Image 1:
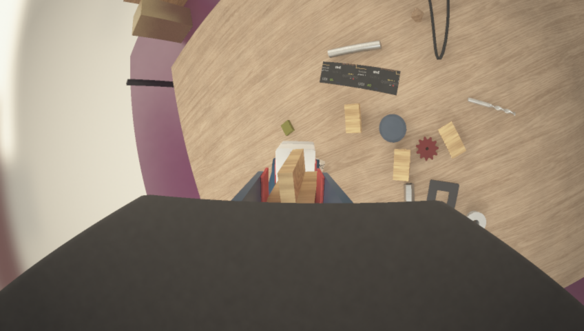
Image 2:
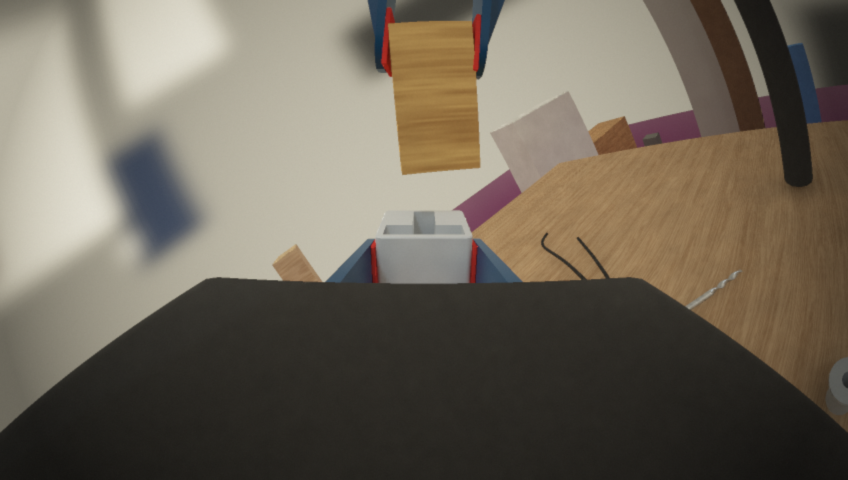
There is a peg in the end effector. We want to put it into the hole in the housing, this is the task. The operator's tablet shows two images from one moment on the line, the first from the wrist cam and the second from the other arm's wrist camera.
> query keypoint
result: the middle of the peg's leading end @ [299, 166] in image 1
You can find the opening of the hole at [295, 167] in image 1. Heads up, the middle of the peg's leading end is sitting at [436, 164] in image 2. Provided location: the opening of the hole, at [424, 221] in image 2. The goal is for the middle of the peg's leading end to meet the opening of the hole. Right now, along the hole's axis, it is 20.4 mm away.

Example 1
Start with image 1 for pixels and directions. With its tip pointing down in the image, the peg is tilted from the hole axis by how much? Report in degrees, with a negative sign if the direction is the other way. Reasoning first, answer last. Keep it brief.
Tip at [299, 166]
50 mm back along its center line: [287, 197]
If it were straight, that would be at [295, 192]
The difference has a component of 4.8 px down in the image
At about 1.81 px/mm, that's 4.8 / 1.81 = 2.7 mm
Its back end leans asin(2.7 / 50) = 3° that way, so its tip points up in the image
Answer: -3
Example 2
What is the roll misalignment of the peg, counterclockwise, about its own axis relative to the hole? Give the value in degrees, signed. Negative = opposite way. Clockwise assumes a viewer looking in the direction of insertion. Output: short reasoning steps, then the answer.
Across its tip, its midline runs from [281, 167] to [318, 165]
Matched to the hole, that would run from [281, 165] to [318, 167]
So it's rolled about 6° counterclockwise
Answer: 6
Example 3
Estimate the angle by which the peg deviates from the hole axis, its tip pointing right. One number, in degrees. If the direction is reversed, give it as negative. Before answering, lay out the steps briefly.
Tip at [299, 166]
50 mm back along its center line: [287, 197]
If it were straight, that would be at [295, 192]
The difference has a component of 7.7 px left
At about 1.96 px/mm, that's 7.7 / 1.96 = 3.9 mm
Its back end leans asin(3.9 / 50) = 4° that way, so its tip points right
Answer: 4
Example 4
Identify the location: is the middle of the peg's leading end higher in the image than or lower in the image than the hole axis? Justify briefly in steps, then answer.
Tip at [299, 166], hole at [295, 167]
Gap along the axis ≈ 20.4 mm
Pushed straight in, it lands at [300, 160]
Its miss has a component of 7.8 px up in the image
Scale that way ≈ 1.18 px/mm
Offset = 7.8 / 1.18 = 6.6 mm
Answer: higher
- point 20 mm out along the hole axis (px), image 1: [293, 175]
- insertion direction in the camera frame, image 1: [0.08, -0.26, 0.96]
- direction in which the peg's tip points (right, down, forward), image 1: [0.16, -0.30, 0.94]
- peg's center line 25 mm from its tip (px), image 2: [431, 97]
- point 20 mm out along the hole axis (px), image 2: [424, 167]
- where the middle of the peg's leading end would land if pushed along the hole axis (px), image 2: [435, 216]
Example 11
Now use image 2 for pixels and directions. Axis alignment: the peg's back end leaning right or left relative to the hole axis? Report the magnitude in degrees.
4° left
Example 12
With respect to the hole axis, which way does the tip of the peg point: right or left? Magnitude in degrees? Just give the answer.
4° right
